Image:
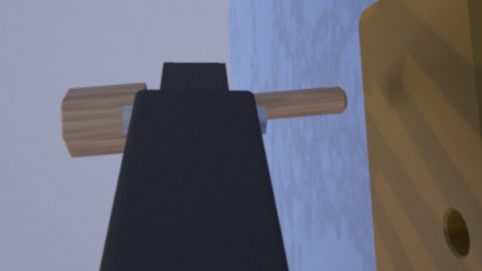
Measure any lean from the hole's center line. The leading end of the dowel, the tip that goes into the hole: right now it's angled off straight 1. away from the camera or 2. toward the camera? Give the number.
1
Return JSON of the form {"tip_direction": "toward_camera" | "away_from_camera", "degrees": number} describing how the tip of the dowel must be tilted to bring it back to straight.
{"tip_direction": "toward_camera", "degrees": 2}
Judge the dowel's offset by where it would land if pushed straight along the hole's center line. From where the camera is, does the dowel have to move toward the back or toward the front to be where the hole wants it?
front
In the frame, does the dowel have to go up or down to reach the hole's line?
It has to go down in the frame.
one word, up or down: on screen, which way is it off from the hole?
up
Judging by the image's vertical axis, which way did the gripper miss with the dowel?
Up
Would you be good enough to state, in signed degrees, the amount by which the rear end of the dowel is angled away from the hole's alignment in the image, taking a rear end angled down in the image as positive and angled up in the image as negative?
+3°
